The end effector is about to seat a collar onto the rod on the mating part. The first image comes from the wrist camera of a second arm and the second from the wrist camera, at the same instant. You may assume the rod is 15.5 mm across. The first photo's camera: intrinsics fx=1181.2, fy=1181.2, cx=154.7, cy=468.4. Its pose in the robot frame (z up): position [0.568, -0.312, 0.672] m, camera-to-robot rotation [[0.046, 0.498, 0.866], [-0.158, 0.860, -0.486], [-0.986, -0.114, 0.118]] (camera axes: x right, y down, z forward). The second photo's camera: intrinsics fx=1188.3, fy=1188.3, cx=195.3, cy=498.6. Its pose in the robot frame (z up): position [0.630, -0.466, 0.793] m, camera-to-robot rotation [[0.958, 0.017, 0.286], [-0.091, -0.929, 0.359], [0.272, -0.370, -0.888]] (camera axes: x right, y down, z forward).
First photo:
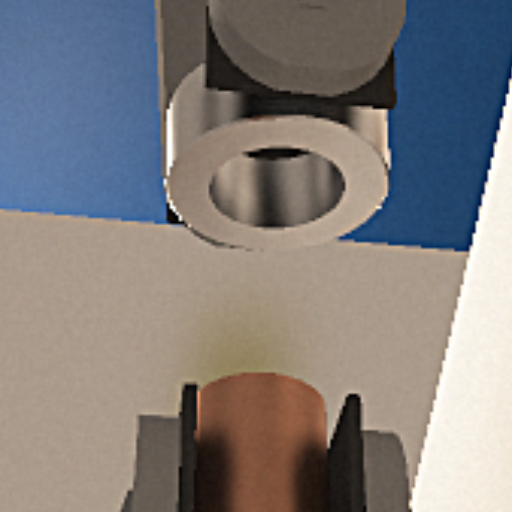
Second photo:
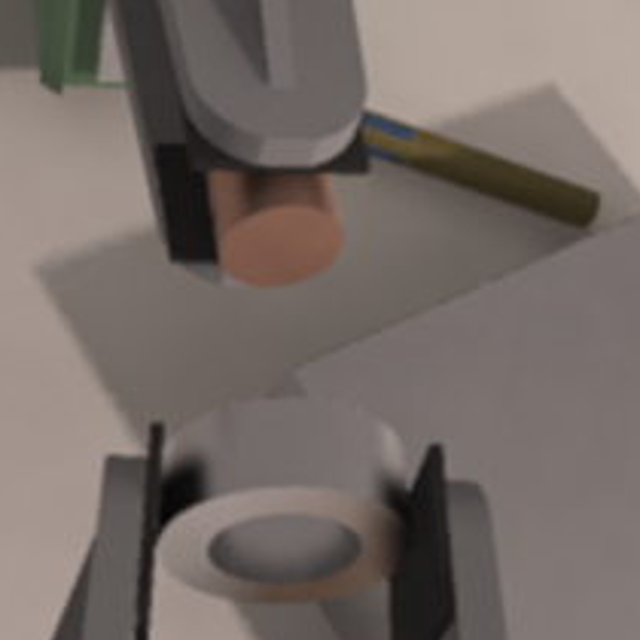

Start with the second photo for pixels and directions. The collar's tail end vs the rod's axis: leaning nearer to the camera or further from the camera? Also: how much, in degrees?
4° nearer

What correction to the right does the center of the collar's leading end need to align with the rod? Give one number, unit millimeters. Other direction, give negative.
4.6

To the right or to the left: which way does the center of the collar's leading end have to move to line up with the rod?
right

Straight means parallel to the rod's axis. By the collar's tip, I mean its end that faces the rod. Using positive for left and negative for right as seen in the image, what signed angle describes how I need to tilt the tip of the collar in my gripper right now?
6°

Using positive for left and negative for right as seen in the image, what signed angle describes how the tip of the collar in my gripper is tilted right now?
-6°

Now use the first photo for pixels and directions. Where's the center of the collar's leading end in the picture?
[276, 189]

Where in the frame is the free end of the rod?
[257, 410]

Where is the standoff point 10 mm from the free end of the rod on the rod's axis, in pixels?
[258, 339]

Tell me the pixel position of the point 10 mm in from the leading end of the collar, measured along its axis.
[276, 124]

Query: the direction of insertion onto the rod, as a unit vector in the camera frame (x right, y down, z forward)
[-0.05, 0.87, -0.50]

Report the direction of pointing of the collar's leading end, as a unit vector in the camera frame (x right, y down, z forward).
[-0.03, 0.92, -0.38]

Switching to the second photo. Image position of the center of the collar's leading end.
[280, 465]

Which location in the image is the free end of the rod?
[281, 248]

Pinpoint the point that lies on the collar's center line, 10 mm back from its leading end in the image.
[284, 543]

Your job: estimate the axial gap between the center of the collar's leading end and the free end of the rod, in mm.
29.8

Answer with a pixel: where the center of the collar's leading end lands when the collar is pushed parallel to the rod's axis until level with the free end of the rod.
[244, 256]

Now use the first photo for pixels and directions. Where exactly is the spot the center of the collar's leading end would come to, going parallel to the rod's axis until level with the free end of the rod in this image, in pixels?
[277, 390]

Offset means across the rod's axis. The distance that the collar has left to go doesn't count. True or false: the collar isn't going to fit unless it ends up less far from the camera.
False

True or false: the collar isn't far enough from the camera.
True
